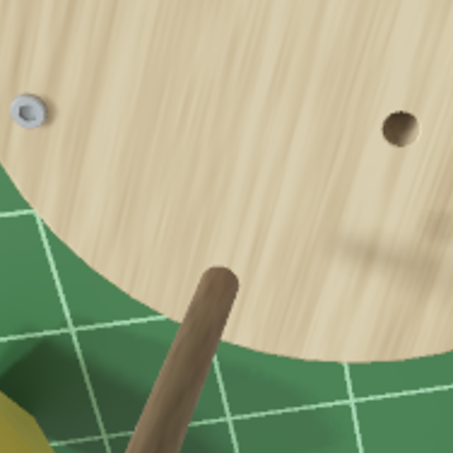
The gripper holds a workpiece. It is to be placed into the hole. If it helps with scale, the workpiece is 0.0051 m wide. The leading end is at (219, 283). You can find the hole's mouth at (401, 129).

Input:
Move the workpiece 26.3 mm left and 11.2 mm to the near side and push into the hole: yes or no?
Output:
No. That move goes the wrong way. Swing the workpiece's tail end 6 degrees right and 5 degrees to the far side, pivoting on its leading end. Shift the workpiece 26.3 mm right and 11.2 mm to the near side. Then slide it straight in.
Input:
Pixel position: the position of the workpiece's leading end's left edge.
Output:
(200, 283)
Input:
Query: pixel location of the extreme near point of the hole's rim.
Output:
(401, 112)
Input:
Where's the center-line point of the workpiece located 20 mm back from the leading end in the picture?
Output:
(194, 346)
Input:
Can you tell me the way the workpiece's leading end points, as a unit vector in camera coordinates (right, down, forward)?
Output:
[-0.04, -0.48, 0.88]
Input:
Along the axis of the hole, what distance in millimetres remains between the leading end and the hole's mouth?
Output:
25.2 mm
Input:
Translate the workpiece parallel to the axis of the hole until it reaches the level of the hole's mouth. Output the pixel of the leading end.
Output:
(225, 205)
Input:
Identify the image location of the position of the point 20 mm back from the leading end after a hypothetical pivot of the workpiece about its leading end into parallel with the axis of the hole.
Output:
(214, 359)
